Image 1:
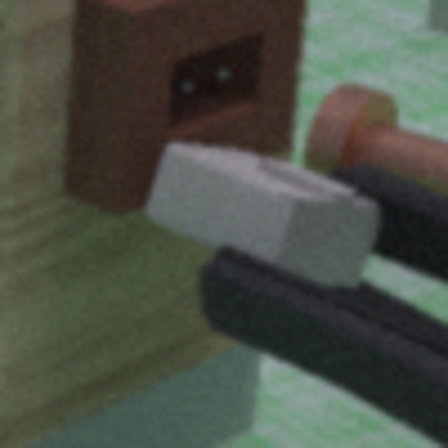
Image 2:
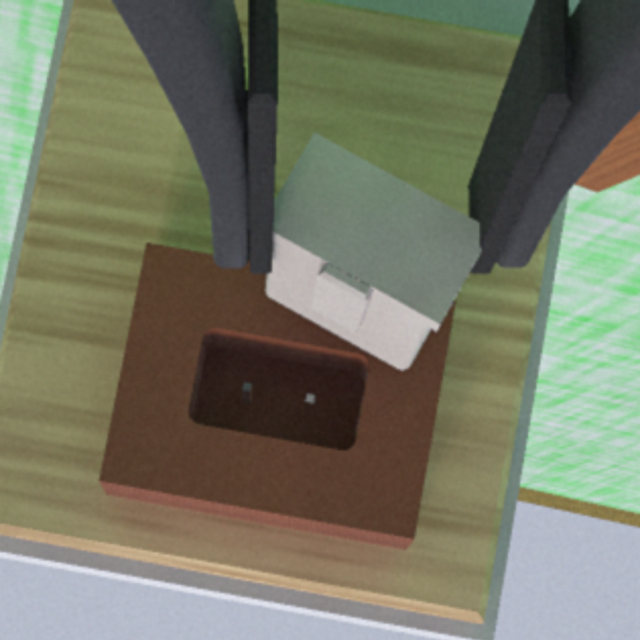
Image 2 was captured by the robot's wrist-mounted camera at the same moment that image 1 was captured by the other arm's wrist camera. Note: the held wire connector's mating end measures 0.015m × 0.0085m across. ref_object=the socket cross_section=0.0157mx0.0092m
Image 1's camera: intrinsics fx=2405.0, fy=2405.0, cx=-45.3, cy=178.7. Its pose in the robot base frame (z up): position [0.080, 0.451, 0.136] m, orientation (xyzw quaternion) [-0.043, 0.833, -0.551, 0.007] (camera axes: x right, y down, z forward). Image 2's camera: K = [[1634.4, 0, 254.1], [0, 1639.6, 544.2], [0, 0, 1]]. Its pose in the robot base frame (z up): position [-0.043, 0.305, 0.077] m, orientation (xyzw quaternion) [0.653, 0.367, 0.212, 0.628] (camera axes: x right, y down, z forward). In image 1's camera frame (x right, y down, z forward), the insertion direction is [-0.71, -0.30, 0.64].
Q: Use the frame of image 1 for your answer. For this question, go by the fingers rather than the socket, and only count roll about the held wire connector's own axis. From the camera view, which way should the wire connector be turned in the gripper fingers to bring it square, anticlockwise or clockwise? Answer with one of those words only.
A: anticlockwise
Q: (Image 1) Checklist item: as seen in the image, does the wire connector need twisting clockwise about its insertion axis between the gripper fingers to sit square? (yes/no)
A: No
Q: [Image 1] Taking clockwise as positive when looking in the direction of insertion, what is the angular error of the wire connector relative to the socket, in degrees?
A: 18.9°
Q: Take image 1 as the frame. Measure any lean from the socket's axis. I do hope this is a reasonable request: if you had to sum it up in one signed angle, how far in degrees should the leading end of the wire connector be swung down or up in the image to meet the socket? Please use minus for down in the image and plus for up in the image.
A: -2.1°
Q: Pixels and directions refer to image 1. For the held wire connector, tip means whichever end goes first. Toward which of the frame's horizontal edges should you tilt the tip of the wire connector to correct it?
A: Toward the bottom edge
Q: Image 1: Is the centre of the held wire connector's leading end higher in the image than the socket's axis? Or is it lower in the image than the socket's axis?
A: Lower
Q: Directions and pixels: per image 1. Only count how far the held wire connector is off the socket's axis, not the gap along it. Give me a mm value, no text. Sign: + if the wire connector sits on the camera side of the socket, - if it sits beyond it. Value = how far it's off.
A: 1
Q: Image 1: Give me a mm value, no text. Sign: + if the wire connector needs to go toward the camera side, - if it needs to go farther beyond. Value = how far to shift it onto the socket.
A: -1
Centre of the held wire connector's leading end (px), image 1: [196, 184]
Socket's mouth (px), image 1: [216, 84]
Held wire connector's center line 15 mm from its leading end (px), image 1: [304, 232]
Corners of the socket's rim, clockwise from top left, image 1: [172, 61], [265, 29], [258, 107], [166, 141]
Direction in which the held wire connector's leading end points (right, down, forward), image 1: [-0.69, -0.33, 0.65]
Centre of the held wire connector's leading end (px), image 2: [356, 294]
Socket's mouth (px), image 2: [278, 389]
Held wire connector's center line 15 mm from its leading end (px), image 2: [372, 240]
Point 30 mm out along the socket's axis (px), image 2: [283, 300]
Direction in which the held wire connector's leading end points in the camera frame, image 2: [-0.03, 0.15, 0.99]
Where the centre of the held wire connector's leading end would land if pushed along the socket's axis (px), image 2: [354, 302]
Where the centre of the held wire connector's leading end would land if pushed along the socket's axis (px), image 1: [177, 176]
